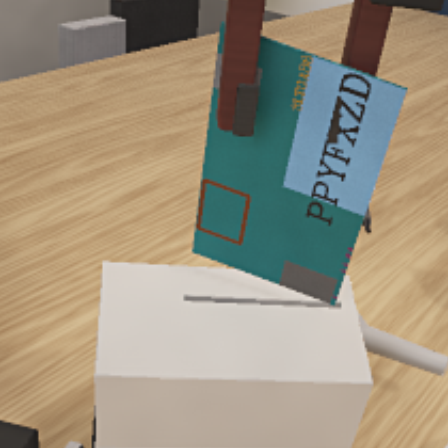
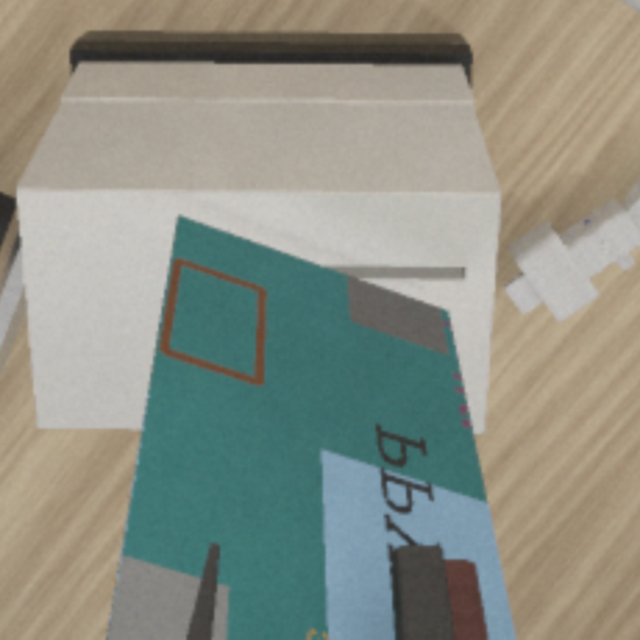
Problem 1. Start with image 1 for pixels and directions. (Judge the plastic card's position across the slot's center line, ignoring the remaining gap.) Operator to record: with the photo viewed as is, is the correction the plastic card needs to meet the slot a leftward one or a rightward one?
Rightward
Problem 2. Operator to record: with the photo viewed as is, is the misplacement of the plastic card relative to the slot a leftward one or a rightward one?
Leftward
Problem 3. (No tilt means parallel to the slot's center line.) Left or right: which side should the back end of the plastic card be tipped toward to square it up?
Left
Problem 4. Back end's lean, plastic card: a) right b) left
a
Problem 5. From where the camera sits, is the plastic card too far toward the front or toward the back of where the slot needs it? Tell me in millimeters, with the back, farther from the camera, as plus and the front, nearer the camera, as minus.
+5.5 mm
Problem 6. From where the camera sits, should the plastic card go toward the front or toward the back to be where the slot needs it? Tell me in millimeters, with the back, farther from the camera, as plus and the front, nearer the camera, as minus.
-5.5 mm
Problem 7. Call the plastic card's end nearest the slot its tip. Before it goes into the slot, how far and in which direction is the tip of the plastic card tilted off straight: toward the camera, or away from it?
4° away from the camera
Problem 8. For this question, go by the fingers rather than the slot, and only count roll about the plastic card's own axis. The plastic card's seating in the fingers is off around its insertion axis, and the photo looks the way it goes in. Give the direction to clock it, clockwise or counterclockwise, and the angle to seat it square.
counterclockwise, 24°
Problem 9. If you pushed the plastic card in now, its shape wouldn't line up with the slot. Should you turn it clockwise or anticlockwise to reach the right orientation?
Turn it anticlockwise.
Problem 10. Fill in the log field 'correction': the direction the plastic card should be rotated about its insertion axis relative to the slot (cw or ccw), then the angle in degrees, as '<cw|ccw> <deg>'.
ccw 24
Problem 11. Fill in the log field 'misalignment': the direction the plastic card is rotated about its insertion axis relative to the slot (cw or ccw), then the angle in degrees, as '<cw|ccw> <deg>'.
cw 24
